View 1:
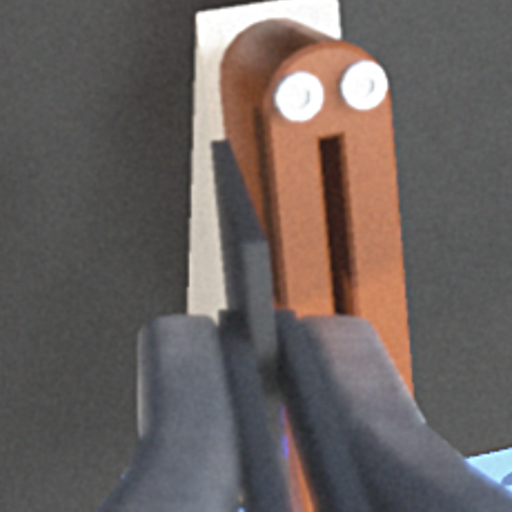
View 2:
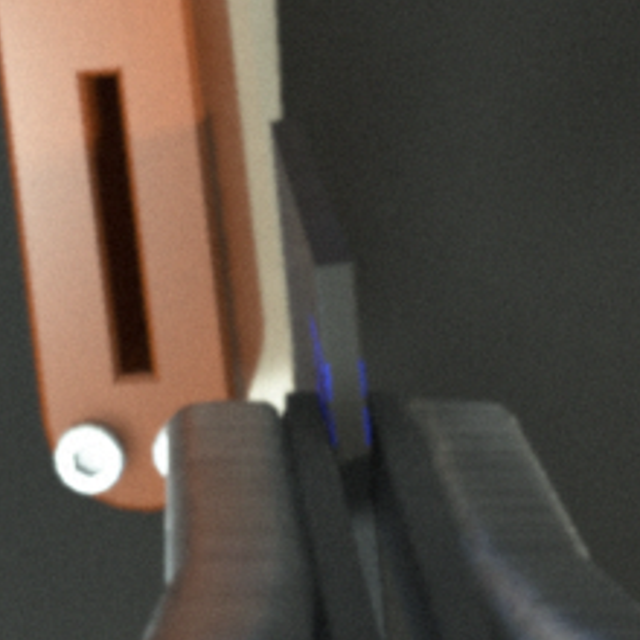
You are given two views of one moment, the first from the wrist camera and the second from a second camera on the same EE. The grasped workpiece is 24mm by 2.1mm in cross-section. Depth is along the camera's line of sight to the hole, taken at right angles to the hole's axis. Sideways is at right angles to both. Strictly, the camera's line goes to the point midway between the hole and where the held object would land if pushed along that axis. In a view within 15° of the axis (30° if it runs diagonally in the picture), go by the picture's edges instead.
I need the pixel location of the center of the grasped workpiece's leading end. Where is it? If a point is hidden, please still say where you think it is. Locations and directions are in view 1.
(229, 242)
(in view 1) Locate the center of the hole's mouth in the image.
(338, 235)
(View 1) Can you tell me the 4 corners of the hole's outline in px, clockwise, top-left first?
(319, 140), (340, 136), (357, 328), (337, 333)
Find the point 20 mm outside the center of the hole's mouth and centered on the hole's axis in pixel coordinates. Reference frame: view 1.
(415, 308)
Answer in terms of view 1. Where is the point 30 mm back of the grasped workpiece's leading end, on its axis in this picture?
(264, 372)
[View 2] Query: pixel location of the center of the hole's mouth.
(118, 227)
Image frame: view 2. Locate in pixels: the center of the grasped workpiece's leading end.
(298, 271)
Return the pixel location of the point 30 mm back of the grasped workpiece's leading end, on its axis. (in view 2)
(349, 458)
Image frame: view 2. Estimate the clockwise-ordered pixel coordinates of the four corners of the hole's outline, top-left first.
(82, 77), (116, 74), (152, 376), (119, 378)
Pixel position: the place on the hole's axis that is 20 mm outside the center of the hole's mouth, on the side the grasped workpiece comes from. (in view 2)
(54, 318)
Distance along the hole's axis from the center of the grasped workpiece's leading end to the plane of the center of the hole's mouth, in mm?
3.1 mm
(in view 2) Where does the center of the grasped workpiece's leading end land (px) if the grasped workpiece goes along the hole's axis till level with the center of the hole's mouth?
(301, 257)
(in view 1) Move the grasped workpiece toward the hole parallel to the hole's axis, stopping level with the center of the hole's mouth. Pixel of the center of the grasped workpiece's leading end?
(221, 231)
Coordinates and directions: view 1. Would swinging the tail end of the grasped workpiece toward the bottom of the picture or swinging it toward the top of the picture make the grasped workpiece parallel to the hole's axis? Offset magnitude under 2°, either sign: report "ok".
ok
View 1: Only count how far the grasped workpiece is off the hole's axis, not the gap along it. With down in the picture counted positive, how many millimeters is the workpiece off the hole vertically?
-1.9 mm
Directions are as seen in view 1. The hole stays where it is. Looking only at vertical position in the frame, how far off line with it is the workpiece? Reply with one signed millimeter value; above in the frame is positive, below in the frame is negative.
+1.9 mm
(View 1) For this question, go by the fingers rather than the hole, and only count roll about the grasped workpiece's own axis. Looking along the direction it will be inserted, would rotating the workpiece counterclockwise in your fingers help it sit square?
No
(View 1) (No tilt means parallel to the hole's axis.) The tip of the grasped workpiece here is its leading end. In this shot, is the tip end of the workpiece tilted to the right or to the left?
It's tilted to the right.
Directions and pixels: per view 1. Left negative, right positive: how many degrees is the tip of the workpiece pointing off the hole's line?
10.7°
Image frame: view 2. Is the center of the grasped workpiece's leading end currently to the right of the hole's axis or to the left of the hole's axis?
right
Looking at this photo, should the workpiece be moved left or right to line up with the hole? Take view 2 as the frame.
It should be moved left.
